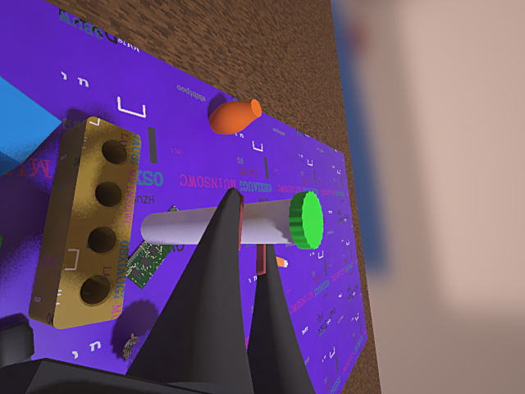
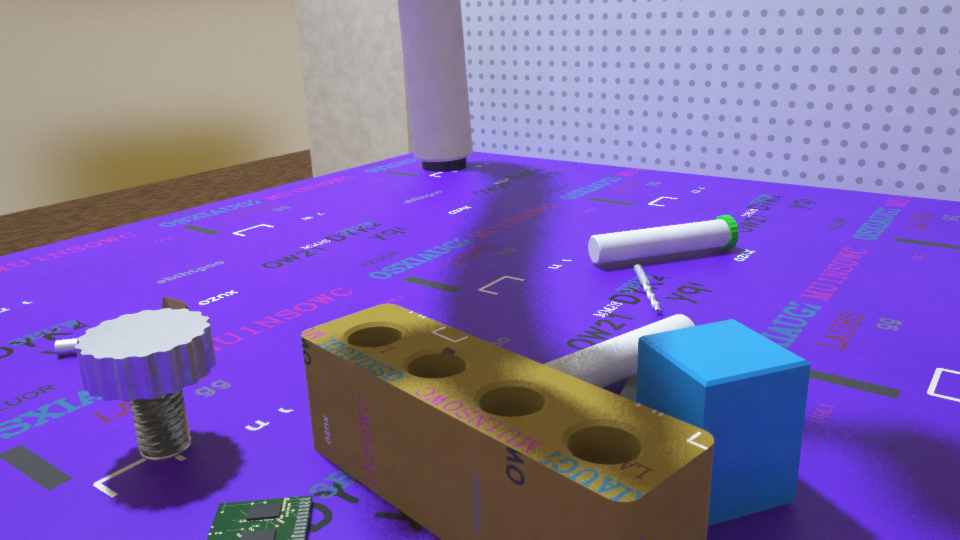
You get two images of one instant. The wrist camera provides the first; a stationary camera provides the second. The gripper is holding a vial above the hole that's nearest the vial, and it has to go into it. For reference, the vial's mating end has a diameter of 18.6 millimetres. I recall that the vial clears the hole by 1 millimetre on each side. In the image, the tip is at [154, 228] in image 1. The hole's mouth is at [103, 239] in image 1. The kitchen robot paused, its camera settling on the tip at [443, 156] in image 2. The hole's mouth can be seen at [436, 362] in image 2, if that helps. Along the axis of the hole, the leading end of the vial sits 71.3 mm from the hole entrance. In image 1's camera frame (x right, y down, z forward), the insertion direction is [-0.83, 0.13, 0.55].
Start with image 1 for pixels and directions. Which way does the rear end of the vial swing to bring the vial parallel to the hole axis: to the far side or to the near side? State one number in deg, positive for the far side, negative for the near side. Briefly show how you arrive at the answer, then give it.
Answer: Tip at [154, 228]
50 mm back along its center line: [216, 225]
If it were straight, that would be at [213, 222]
The difference has a component of 2.8 px to the far side
At about 1.42 px/mm, that's 2.8 / 1.42 = 2.0 mm
Its rear end leans asin(2.0 / 50) = 2° that way, so its tip points to the near side
Answer: -2

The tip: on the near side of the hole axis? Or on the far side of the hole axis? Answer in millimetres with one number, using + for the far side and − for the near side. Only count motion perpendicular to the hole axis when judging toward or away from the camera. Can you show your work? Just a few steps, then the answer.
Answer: Image 1: tip at [154, 228], hole at [103, 239]
Image 2: tip at [443, 156], hole at [436, 362]
Let g be the gap along the axis, d the offset away from image 1's camera, and s the offset downward in image 1
s ≈ -4.1 mm
In image 1 it looks 25.9 mm out along the axis: 0.42 g + 0.91 d + 0.02 s = 25.9
In image 2 it looks 64.4 mm out along the axis: 0.9 g - 0.32 d + 0.29 s = 64.4
Solving: g = 71.3 mm, d = -4.4 mm
Answer: -4.4

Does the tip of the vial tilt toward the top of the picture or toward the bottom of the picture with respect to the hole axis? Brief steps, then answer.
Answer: Tip at [154, 228]
50 mm back along its center line: [216, 225]
If it were straight, that would be at [213, 222]
The difference has a component of 2.9 px toward the bottom of the picture
At about 2.01 px/mm, that's 2.9 / 2.01 = 1.4 mm
Its rear end leans asin(1.4 / 50) = 2° that way, so its tip points toward the top of the picture
Answer: Up

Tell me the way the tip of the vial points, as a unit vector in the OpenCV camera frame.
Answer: [-0.85, 0.10, 0.52]

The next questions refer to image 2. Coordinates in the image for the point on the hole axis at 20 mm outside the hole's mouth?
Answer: [433, 308]

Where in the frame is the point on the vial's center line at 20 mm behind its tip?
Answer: [437, 91]

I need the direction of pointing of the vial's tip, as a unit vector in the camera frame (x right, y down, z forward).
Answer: [0.08, 0.94, 0.33]

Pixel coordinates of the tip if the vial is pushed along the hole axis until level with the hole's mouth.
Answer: [453, 361]

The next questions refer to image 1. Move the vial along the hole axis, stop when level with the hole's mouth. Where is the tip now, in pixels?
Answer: [97, 234]

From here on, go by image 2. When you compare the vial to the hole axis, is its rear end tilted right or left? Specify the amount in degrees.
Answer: 3° left

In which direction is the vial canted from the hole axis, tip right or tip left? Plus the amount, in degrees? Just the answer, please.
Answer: 3° right

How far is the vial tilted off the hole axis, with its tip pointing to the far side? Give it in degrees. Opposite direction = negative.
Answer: 1
